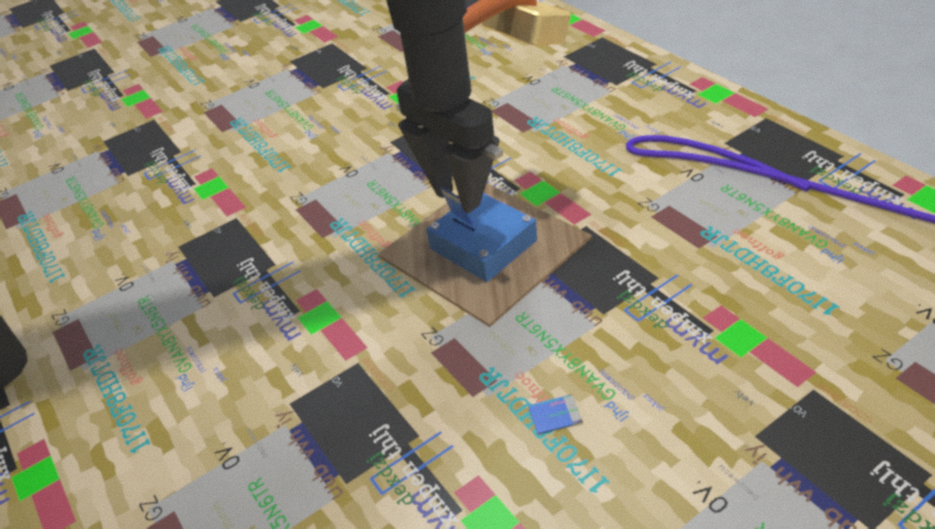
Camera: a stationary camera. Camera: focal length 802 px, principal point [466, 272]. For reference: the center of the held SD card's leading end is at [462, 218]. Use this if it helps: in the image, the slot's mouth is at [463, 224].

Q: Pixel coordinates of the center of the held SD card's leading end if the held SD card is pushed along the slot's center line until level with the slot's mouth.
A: [463, 224]
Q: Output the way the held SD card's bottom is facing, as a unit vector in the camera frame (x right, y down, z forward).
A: [0.28, 0.56, 0.78]
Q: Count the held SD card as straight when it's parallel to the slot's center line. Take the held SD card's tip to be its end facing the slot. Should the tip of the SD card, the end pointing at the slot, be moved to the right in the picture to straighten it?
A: No
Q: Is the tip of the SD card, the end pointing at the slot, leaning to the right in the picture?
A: Yes
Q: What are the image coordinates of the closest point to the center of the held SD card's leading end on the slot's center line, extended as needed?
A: [462, 218]
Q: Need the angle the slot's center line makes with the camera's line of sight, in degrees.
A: 49
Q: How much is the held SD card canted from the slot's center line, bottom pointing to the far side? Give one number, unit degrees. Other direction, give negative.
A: 8
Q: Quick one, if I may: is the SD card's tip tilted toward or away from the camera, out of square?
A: Away
